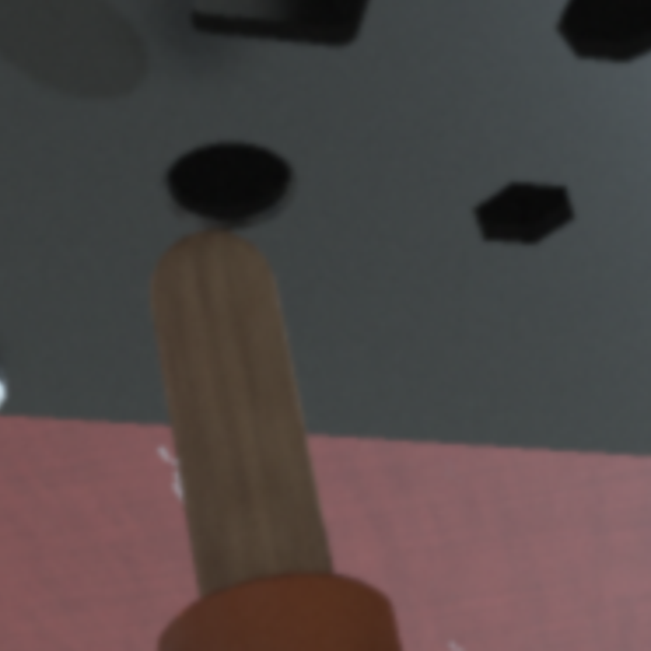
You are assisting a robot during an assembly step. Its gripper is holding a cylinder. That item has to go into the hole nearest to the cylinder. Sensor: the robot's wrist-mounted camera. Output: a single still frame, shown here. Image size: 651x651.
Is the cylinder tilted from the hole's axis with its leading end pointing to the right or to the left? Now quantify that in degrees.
Left, 6°
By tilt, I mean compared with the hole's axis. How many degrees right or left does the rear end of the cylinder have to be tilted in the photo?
6° left.
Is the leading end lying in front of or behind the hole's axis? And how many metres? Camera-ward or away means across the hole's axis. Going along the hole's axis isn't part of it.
In front, 0.004 m
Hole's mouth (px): [228, 187]
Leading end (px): [203, 244]
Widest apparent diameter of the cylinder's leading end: 57 px
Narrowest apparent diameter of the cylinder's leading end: 35 px
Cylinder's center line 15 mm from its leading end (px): [242, 452]
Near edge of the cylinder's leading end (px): [202, 226]
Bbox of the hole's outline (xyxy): [166, 146, 290, 226]
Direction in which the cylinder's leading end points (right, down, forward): [-0.16, -0.87, 0.47]
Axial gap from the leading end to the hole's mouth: 0.008 m
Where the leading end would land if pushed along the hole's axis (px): [199, 145]
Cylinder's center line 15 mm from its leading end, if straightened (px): [213, 455]
